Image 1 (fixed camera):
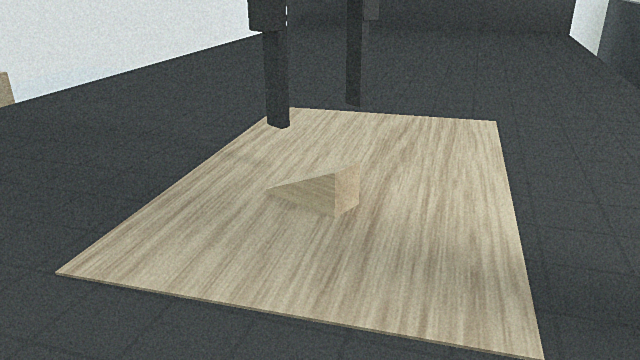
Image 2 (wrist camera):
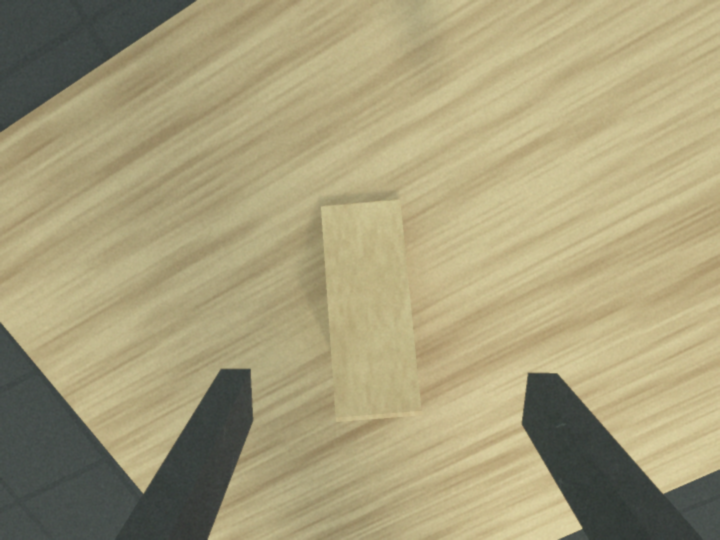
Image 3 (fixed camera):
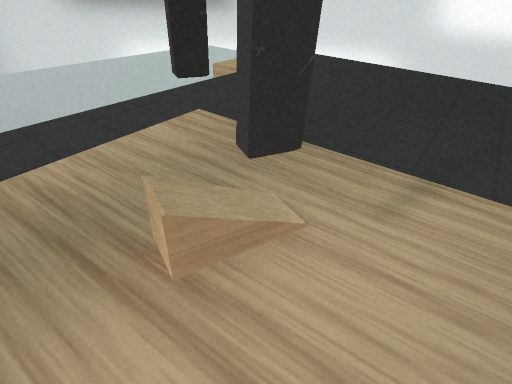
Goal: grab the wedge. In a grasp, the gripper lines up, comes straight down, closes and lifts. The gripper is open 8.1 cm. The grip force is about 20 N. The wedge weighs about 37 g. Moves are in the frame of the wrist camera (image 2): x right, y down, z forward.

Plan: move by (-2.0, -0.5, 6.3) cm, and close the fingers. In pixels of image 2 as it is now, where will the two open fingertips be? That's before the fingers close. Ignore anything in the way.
(241, 341) and (425, 344)

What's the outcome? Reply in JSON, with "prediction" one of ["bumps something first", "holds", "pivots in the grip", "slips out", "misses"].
{"prediction": "holds"}
